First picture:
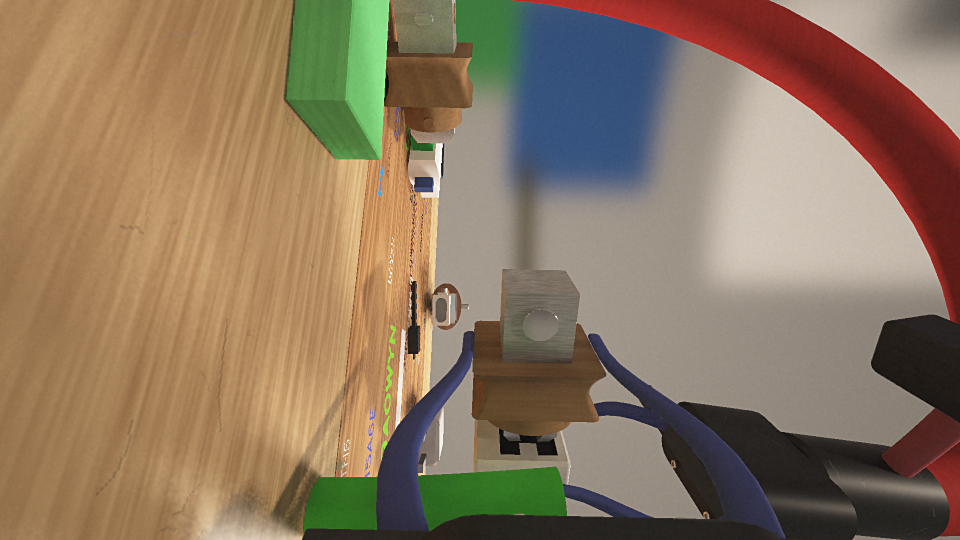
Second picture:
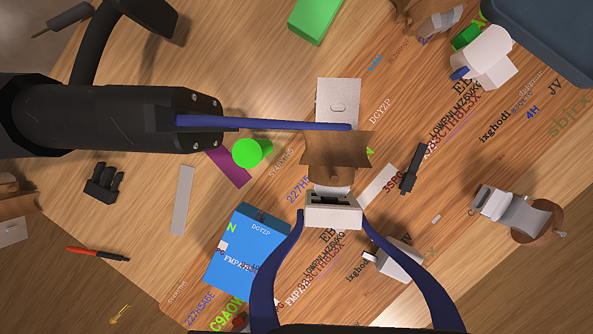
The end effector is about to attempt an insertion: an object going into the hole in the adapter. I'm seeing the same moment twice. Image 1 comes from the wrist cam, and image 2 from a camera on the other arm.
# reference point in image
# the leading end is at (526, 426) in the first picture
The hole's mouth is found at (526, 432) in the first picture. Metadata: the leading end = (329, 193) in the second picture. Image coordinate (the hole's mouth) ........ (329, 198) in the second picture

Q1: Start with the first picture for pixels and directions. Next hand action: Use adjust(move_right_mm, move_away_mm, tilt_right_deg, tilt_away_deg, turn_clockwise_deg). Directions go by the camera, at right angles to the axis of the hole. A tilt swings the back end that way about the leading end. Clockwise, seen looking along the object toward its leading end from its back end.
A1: adjust(0.0, 0.0, 0, 0, 0)

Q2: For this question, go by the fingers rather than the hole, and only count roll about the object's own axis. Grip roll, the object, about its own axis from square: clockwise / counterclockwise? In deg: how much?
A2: 0°
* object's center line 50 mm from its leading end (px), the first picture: (532, 345)
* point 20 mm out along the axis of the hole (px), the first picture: (528, 402)
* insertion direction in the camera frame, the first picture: [-0.02, 0.94, 0.34]
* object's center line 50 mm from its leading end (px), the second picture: (333, 129)
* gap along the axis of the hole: 4 mm
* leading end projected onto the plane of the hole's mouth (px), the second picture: (329, 198)
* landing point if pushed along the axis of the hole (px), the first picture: (526, 432)
